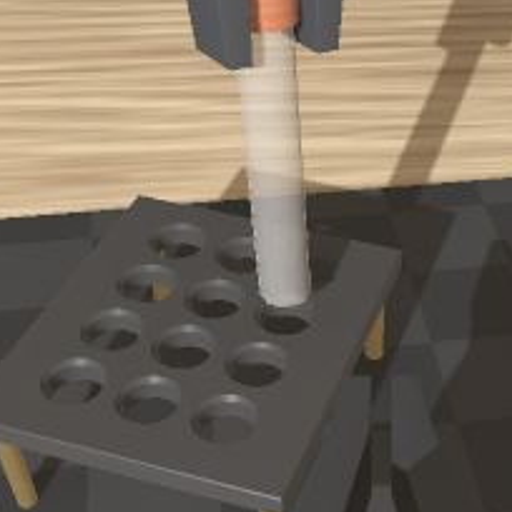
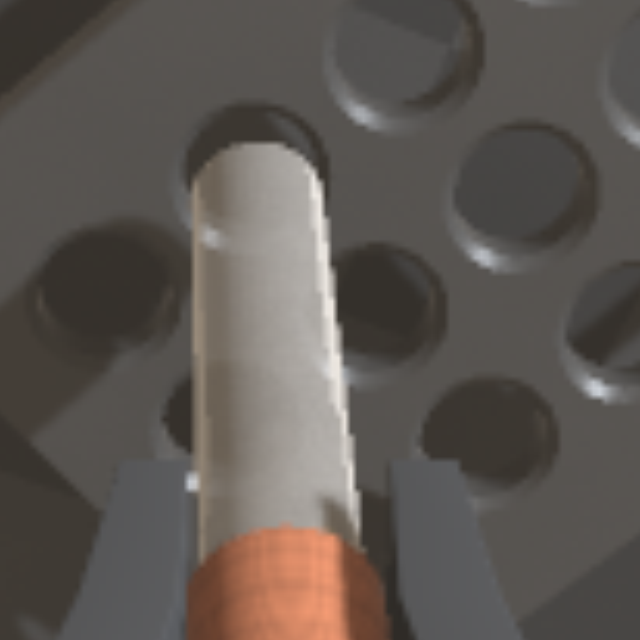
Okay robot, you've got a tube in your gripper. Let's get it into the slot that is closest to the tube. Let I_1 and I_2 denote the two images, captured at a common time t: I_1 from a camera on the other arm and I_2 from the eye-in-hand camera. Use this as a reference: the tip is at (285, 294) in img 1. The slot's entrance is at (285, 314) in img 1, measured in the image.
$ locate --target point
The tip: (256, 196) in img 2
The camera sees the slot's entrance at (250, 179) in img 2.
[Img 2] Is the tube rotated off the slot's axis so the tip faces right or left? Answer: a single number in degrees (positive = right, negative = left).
+3

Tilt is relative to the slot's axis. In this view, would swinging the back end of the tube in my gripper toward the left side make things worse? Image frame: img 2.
Yes

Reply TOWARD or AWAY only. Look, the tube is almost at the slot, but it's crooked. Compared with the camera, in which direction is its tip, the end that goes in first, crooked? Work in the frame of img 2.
TOWARD

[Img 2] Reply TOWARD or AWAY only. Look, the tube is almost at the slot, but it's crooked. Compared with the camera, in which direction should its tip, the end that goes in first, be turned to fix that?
AWAY

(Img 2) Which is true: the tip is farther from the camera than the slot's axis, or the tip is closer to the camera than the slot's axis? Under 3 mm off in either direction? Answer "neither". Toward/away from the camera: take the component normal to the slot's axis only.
neither
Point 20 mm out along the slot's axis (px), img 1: (281, 250)
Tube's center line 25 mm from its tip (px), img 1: (277, 201)
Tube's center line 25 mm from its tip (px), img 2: (265, 330)
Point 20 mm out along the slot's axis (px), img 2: (265, 256)
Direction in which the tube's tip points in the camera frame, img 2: [-0.04, -0.60, 0.80]
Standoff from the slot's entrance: 7.1 mm
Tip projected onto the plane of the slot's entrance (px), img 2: (251, 171)
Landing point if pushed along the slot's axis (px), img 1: (286, 316)
